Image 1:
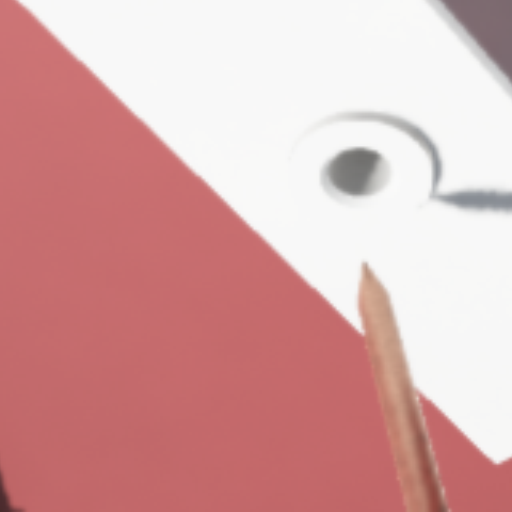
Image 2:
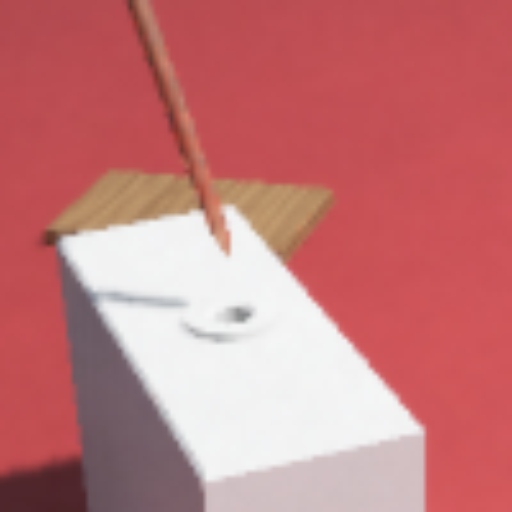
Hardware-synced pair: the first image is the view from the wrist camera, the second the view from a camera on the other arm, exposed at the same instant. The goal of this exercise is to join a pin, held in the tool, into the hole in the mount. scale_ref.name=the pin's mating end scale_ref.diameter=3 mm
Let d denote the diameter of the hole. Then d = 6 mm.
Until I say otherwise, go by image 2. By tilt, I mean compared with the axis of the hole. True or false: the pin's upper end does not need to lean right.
false
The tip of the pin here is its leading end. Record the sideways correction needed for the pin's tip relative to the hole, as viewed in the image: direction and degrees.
Left, 14°
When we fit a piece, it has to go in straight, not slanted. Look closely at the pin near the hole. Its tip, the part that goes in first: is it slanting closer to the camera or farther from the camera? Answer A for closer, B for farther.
A
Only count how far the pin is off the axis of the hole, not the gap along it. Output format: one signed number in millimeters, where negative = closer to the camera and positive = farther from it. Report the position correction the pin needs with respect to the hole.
-3
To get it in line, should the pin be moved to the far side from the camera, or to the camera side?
To the camera side, 3 mm.
